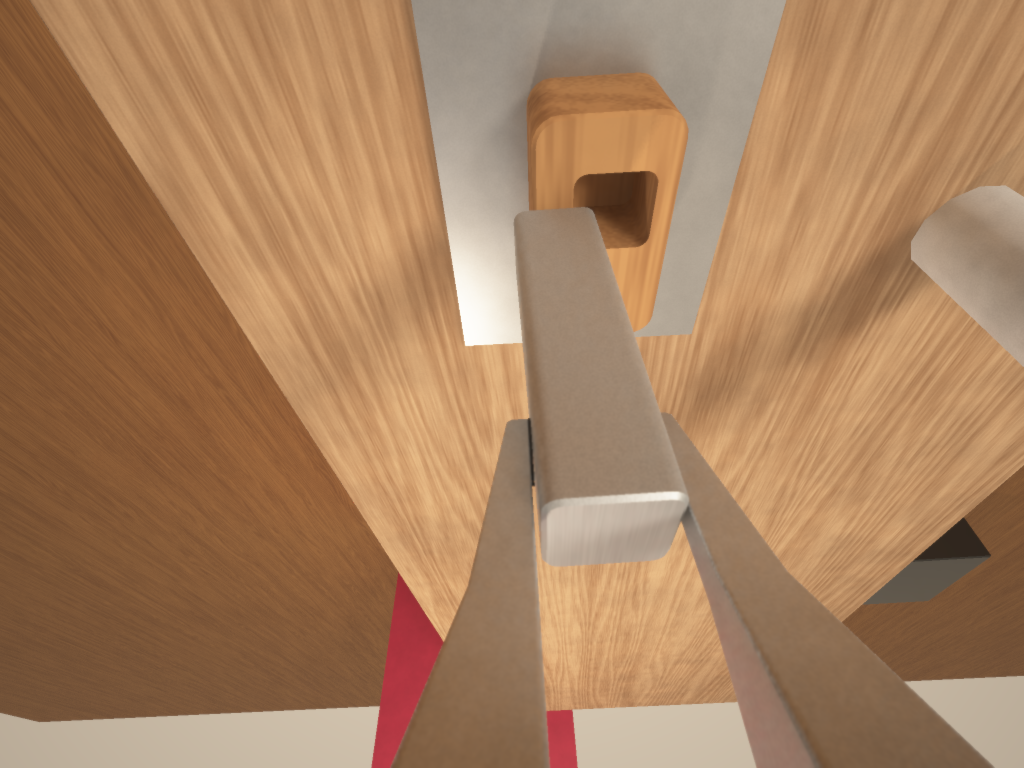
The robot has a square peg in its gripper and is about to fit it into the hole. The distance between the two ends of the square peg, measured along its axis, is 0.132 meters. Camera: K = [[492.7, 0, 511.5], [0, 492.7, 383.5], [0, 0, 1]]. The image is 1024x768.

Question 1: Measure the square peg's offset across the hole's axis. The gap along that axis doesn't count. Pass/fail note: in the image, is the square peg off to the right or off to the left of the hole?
Off to the left
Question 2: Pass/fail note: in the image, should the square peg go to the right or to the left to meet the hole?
To the right
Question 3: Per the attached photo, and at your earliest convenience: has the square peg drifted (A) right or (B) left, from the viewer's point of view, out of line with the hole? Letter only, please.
B
